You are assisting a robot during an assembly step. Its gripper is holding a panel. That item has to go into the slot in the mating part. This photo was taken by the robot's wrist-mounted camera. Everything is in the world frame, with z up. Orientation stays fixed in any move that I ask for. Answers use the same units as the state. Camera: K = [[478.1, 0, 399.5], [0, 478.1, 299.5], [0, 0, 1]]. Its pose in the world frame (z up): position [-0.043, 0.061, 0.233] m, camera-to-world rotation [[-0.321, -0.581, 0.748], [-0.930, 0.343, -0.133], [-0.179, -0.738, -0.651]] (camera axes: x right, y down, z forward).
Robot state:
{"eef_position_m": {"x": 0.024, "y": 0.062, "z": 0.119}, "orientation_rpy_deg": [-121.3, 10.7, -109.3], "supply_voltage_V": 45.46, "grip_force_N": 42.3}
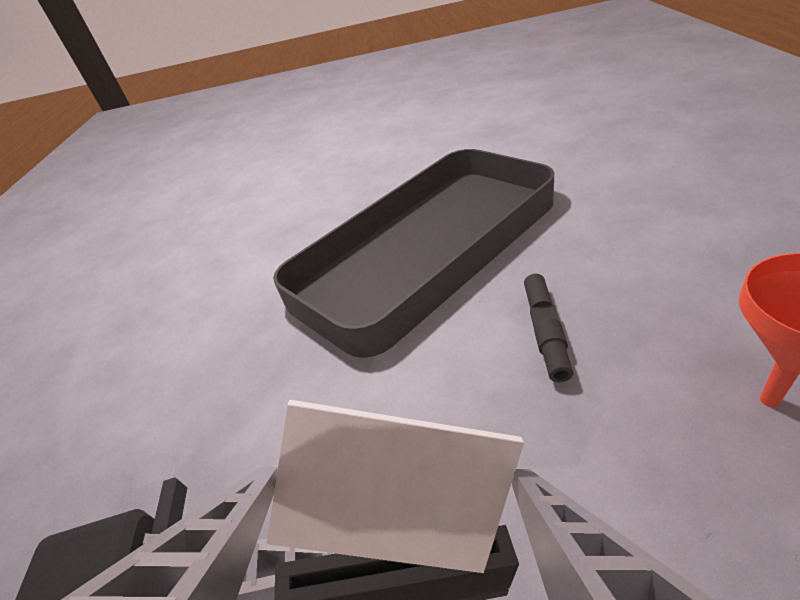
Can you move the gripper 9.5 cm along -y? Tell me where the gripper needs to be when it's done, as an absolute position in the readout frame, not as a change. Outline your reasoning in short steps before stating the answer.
Now at {"x": 0.024, "y": 0.062, "z": 0.119}
Move by {"x": 0.000, "y": -0.095, "z": 0.000}
x: 0.024 + 0.000 = 0.024
y: 0.062 - 0.095 = -0.033
z: 0.119 + 0.000 = 0.119
So: {"x": 0.024, "y": -0.033, "z": 0.119}
